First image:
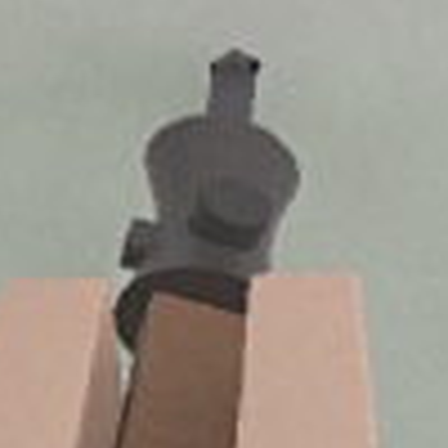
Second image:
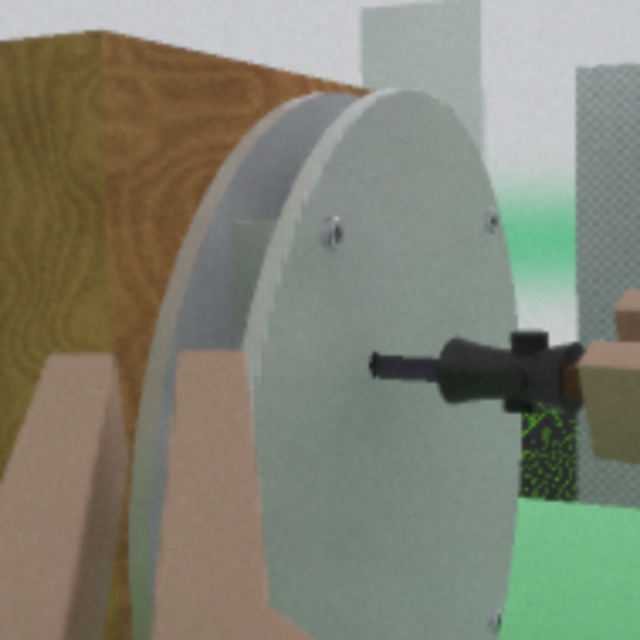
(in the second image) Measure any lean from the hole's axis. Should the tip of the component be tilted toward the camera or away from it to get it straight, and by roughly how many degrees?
Toward the camera, 9°

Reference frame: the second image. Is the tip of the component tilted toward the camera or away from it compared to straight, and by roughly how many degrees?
Away from the camera, 9°
